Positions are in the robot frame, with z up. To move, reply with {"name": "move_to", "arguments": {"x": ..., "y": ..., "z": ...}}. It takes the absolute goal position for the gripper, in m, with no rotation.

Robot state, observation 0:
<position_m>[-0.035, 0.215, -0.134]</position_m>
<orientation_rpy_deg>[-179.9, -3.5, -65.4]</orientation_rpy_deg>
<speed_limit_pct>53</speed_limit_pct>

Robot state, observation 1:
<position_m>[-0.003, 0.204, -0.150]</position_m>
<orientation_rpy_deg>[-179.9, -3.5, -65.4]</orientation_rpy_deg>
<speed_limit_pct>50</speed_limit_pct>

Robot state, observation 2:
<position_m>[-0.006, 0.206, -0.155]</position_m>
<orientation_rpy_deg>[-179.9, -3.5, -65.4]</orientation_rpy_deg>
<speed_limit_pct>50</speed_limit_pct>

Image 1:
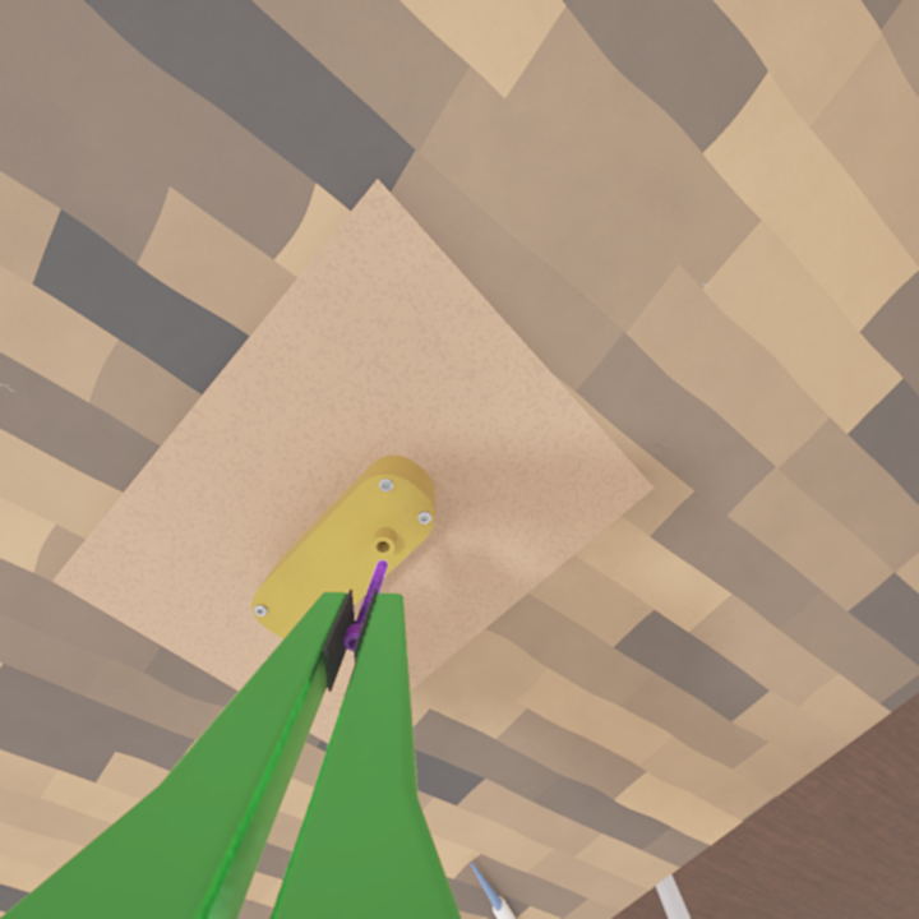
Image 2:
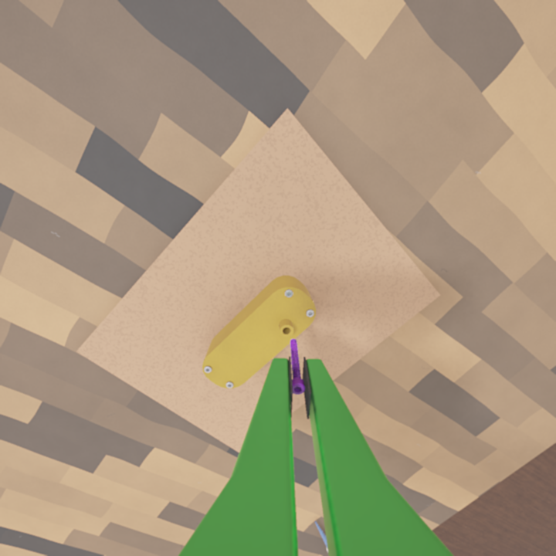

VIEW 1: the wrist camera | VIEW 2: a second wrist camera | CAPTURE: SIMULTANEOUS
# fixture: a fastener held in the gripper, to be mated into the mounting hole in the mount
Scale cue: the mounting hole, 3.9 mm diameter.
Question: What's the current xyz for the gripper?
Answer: [-0.006, 0.206, -0.155]
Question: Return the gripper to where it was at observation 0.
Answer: {"name": "move_to", "arguments": {"x": -0.035, "y": 0.215, "z": -0.134}}
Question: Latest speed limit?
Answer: 50%
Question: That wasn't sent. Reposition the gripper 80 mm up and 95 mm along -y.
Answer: {"name": "move_to", "arguments": {"x": -0.006, "y": 0.111, "z": -0.075}}
